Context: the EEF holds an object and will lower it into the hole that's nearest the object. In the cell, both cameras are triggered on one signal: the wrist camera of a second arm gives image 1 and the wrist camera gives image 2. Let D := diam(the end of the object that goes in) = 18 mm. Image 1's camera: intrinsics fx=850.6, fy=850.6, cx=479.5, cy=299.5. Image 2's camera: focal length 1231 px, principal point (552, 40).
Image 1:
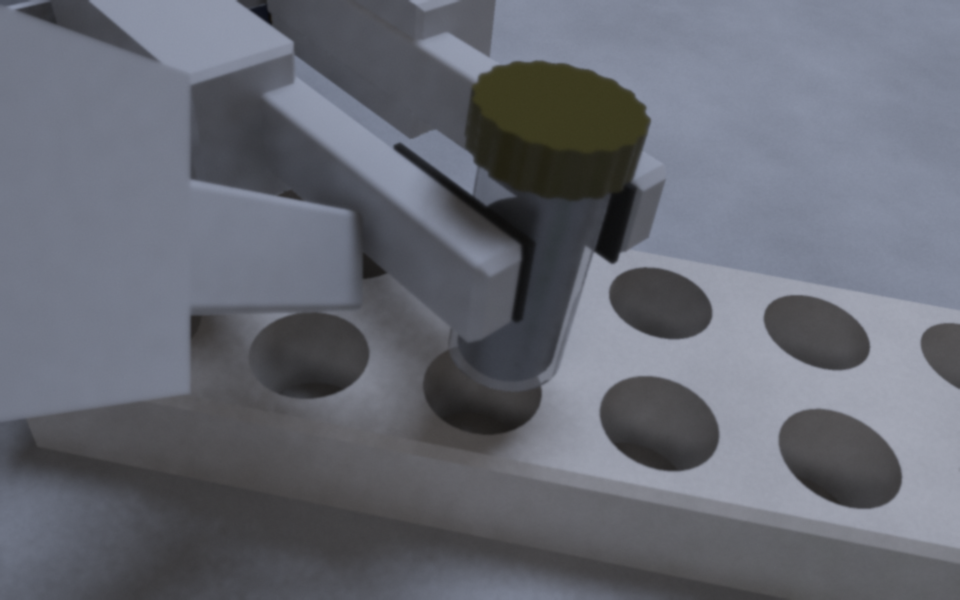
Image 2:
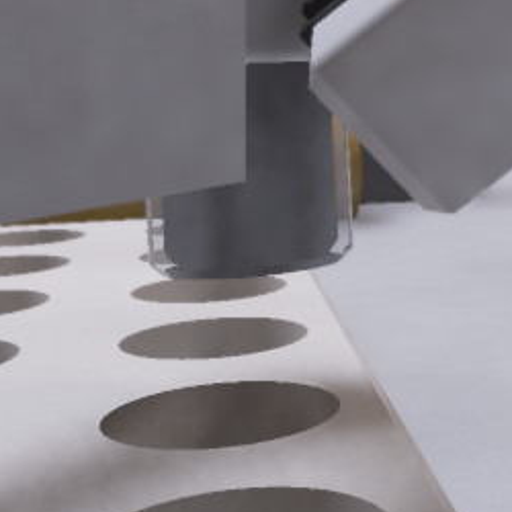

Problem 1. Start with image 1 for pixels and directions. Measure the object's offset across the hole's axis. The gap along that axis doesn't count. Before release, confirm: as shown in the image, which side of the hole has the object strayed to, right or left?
Right
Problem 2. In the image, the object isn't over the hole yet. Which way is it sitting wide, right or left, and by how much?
Right, 3 mm
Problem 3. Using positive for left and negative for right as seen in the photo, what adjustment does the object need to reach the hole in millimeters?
+3 mm
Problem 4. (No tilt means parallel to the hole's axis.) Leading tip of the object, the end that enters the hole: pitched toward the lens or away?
Toward the lens
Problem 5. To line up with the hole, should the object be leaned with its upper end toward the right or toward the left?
Its upper end should be leaned toward the left.
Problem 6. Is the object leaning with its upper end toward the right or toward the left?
Its upper end is leaning toward the right.
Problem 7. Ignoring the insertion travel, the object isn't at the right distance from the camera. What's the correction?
Move it farther from the camera.
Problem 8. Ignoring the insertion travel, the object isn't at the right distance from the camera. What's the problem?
It's too close to the camera.
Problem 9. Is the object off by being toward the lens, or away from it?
Toward the lens, 3 mm.
